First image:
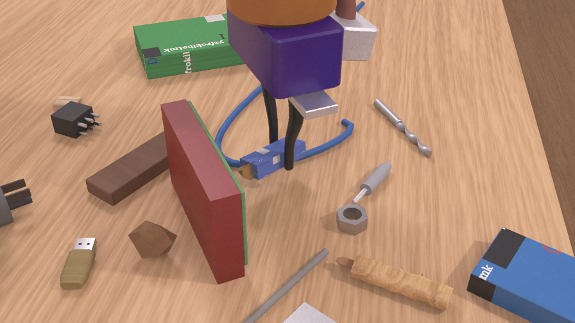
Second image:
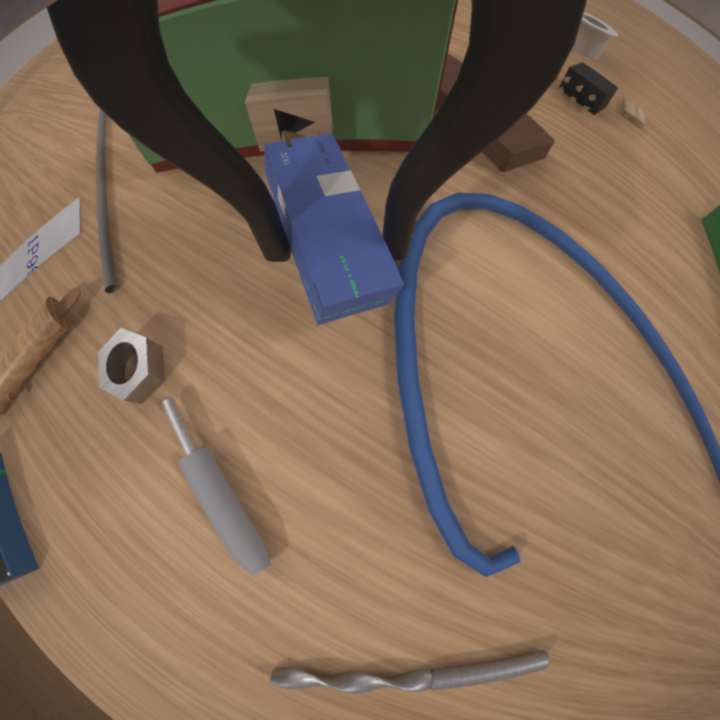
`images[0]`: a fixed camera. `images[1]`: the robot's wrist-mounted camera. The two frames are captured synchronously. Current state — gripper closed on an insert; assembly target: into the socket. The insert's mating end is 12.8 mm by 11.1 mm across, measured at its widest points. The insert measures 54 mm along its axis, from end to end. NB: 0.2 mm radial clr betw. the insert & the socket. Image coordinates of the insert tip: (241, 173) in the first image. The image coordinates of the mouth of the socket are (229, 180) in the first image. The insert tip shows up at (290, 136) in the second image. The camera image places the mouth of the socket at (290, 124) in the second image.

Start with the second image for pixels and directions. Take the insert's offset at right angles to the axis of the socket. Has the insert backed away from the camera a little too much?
No
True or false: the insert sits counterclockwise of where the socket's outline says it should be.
False.
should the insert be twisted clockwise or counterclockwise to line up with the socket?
counterclockwise
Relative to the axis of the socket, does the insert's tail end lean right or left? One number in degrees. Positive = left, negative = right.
-21
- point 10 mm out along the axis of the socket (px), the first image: (243, 176)
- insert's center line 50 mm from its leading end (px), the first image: (292, 147)
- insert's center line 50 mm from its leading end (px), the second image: (352, 287)
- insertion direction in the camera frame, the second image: [0.00, -0.97, 0.23]
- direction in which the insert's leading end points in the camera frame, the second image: [-0.35, -0.92, 0.15]
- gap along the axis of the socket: 9.1 mm
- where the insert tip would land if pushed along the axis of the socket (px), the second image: (294, 118)
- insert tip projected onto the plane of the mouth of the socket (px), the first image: (228, 176)
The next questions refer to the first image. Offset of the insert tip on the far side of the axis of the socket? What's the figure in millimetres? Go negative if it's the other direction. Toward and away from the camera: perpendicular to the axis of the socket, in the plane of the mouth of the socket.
-0.3
